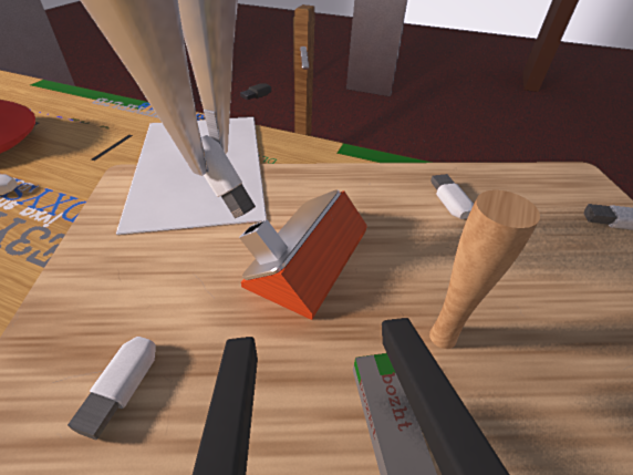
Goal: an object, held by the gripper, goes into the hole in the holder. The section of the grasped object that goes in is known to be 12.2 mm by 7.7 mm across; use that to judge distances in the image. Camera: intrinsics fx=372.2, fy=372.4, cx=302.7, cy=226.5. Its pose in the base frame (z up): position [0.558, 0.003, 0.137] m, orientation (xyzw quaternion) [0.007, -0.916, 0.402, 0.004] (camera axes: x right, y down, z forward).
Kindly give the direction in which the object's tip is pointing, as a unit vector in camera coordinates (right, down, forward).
[0.49, 0.84, 0.21]
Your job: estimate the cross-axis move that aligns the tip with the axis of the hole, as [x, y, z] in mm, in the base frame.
[1.2, 0.3, -0.7]
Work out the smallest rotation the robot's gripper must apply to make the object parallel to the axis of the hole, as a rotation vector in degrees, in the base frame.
[-5, 3, 5]
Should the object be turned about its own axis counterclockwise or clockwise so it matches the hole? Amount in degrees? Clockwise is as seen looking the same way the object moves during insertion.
counterclockwise, 0.3°
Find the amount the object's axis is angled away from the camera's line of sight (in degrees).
84.3°
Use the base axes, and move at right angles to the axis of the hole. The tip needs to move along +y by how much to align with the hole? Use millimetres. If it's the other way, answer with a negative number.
0.3
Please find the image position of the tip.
[244, 213]
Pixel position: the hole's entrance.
[252, 228]
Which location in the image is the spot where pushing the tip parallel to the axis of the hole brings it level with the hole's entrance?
[255, 227]
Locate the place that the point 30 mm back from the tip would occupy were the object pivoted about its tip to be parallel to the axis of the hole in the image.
[207, 165]
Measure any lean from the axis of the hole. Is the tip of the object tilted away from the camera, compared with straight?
No
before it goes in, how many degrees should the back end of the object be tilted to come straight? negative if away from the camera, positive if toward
+4.5°
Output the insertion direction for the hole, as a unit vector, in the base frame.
[-0.57, 0.30, -0.76]
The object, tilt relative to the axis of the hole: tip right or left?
left
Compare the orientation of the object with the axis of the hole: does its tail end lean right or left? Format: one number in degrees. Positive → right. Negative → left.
5.9
